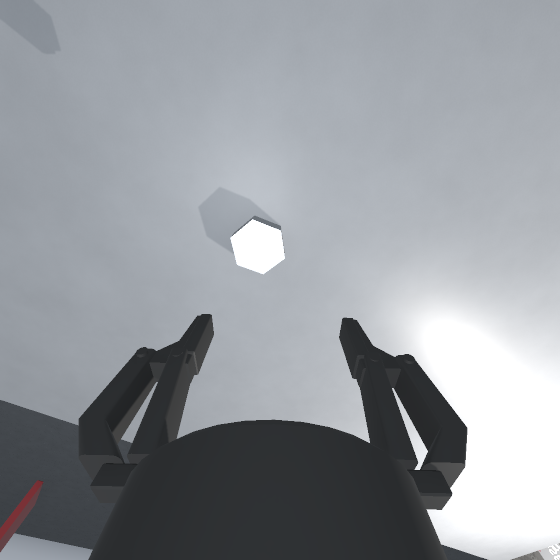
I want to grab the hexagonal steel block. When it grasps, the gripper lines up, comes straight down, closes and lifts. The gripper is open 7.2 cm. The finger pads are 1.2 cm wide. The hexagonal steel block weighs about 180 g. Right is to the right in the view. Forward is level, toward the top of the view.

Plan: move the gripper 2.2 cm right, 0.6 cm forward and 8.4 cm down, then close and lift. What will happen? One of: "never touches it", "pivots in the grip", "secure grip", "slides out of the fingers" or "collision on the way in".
collision on the way in

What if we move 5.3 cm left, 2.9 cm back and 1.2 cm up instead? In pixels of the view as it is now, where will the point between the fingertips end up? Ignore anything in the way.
[185, 380]

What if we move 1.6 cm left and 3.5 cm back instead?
[251, 371]

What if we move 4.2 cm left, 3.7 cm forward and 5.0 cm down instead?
[217, 237]

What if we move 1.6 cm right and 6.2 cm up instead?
[322, 442]

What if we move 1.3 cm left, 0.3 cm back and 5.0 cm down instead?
[260, 288]

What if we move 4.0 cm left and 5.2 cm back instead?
[217, 389]

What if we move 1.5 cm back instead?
[277, 346]

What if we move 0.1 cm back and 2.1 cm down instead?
[277, 308]
